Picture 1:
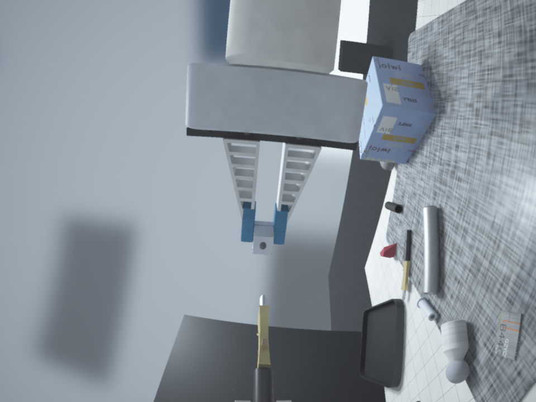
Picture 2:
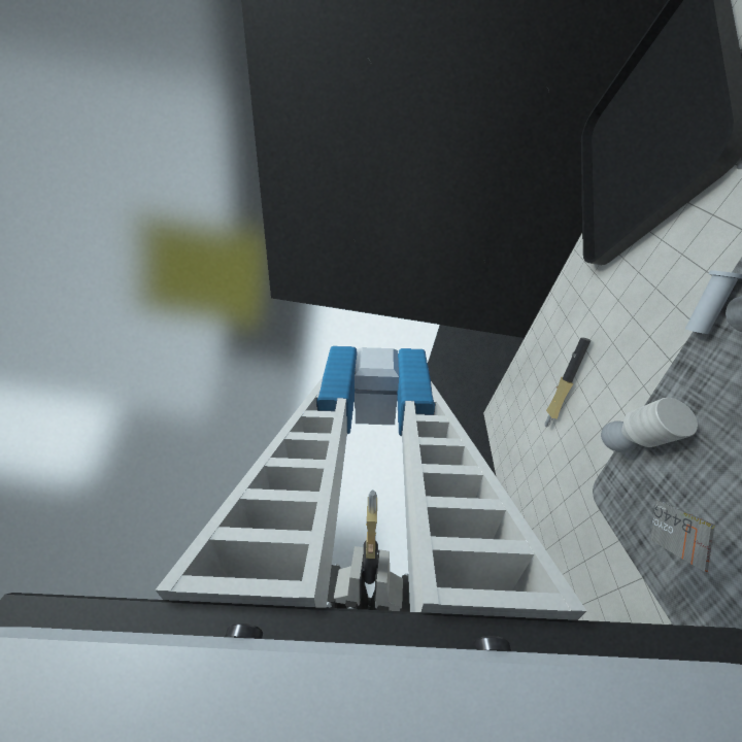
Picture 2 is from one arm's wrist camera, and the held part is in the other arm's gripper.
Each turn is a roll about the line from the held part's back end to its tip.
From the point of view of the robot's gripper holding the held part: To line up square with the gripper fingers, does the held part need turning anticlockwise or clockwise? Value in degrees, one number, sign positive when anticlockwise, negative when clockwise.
5
